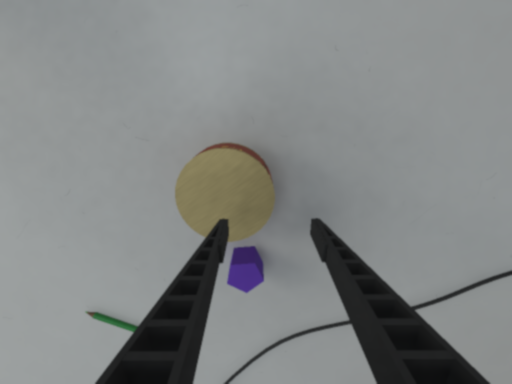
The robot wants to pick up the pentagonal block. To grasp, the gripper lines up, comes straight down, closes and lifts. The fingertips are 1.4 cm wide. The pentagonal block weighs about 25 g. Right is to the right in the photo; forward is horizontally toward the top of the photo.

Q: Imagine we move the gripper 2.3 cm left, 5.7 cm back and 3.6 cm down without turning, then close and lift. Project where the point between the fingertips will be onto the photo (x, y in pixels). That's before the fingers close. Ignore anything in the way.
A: (242, 260)

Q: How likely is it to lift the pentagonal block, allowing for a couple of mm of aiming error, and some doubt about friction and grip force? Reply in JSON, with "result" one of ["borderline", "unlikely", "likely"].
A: {"result": "likely"}

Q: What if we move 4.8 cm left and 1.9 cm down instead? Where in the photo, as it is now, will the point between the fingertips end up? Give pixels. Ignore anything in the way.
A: (210, 215)

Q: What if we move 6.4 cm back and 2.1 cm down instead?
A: (267, 277)
